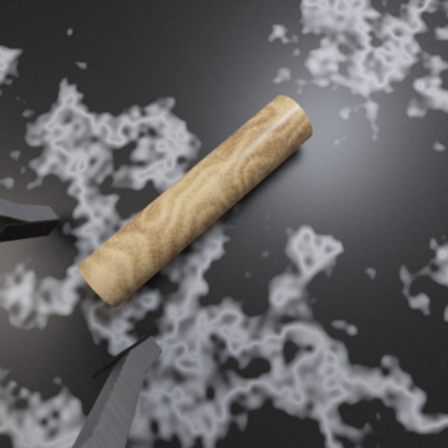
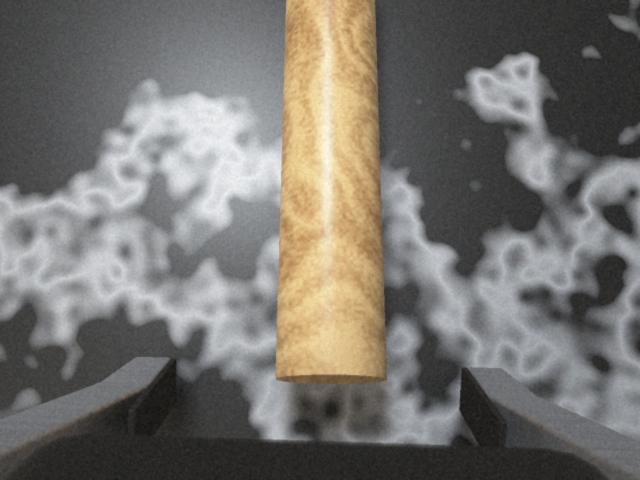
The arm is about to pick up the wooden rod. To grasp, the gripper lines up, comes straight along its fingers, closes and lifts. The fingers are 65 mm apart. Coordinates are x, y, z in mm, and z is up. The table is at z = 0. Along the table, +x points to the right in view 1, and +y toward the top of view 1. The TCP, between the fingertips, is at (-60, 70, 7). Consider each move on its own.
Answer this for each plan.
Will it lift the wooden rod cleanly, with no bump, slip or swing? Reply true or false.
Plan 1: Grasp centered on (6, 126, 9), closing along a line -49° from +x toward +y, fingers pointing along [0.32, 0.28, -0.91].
true
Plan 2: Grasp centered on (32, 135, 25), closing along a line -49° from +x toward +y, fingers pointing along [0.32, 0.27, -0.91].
false
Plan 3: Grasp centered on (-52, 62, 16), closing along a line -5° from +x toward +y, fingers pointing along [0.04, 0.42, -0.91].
false
